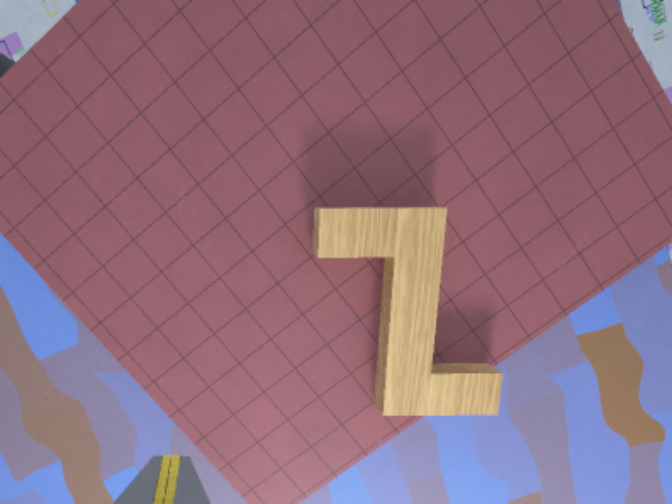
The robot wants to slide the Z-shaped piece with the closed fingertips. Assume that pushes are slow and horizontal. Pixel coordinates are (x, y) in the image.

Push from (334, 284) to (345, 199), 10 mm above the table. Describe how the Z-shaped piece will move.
It slides, and turns clockwise by about 15° (seen from above).
